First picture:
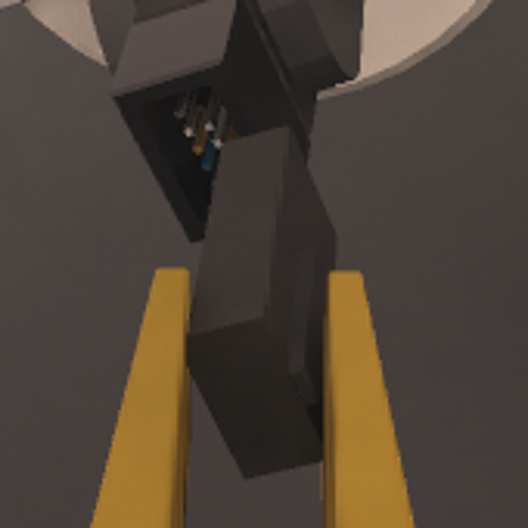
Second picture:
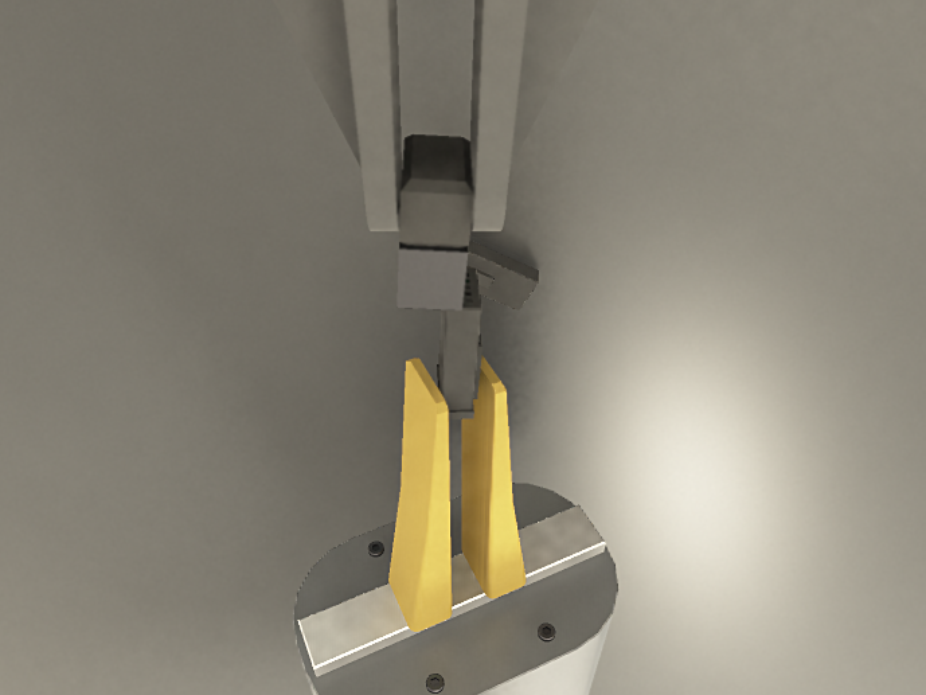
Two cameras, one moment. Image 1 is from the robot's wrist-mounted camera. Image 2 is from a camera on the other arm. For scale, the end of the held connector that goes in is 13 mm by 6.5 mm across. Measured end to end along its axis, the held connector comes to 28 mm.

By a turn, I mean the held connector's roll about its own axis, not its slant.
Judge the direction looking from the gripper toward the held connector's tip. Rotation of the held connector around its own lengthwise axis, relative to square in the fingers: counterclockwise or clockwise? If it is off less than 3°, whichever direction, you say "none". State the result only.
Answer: counterclockwise
